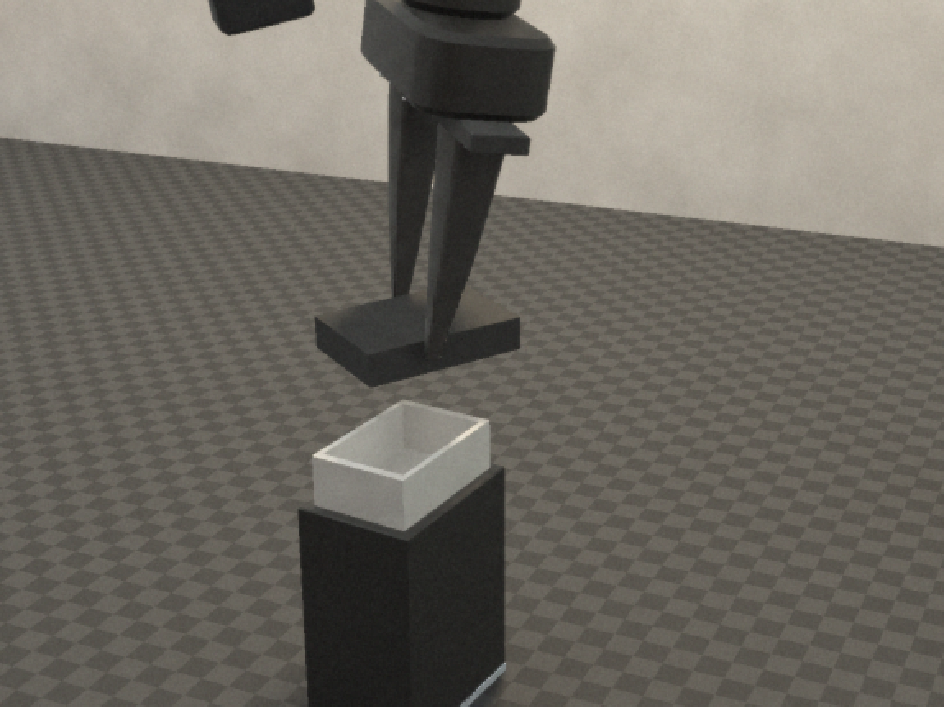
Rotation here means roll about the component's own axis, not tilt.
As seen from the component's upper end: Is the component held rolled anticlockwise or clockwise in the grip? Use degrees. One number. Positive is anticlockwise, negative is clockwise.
15
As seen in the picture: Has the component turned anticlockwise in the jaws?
Yes
